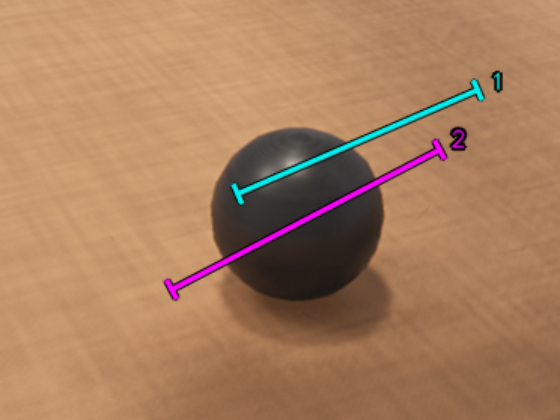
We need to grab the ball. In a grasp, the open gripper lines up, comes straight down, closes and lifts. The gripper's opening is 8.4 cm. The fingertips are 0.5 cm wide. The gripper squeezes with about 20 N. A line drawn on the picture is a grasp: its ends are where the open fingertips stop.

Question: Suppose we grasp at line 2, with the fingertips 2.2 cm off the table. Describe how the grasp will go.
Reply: It's held firmly, and lifts cleanly.
